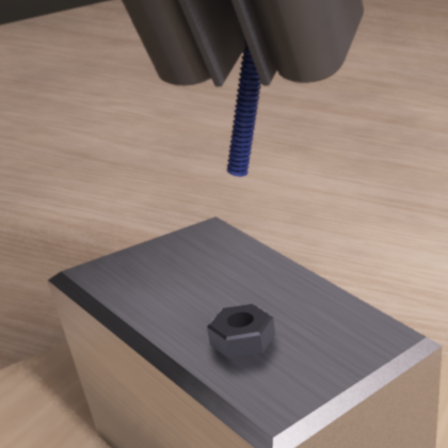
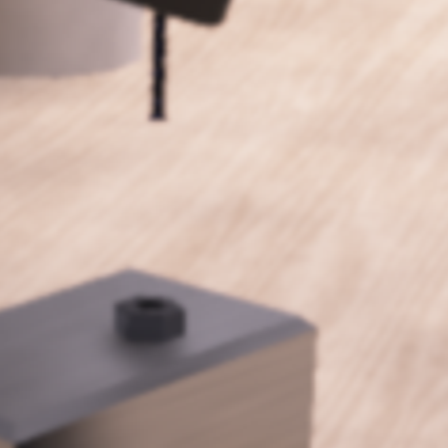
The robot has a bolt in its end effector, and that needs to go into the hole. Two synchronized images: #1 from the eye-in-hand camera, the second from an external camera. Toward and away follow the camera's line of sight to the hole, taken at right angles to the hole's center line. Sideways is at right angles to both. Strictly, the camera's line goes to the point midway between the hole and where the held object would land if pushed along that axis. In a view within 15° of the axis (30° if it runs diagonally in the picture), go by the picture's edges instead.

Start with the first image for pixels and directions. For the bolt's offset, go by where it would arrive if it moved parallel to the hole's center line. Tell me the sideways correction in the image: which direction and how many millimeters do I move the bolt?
Left, 2.4 mm
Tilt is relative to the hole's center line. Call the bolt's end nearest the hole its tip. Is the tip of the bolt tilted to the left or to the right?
The tip is tilted to the left.
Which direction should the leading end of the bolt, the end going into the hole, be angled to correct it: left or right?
right
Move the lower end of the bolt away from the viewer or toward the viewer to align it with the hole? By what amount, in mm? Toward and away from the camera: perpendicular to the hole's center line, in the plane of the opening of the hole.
1.0 mm away
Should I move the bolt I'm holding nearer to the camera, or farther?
I should move it farther.
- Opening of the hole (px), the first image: [240, 319]
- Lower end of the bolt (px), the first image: [237, 172]
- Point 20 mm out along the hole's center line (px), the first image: [224, 210]
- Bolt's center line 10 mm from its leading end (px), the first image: [246, 106]
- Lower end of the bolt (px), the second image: [157, 121]
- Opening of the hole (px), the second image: [150, 305]
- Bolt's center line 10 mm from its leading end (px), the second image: [159, 49]
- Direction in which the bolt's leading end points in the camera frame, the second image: [-0.01, 1.00, 0.06]
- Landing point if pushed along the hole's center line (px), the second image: [151, 299]
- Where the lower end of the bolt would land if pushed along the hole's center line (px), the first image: [256, 321]
